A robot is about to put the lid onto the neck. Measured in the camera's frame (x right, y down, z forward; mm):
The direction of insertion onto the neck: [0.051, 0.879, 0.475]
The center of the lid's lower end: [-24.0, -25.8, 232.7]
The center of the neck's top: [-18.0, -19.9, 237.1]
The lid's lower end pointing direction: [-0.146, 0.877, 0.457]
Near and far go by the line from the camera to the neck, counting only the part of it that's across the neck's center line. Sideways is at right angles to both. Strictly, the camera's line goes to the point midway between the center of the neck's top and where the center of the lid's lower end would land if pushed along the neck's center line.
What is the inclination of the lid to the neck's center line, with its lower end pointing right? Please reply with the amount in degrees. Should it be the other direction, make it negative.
-11.4
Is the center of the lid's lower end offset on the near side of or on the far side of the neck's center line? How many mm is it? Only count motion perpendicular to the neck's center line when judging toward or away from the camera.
0 mm
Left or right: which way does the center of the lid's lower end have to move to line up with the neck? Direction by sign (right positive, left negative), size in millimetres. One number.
6
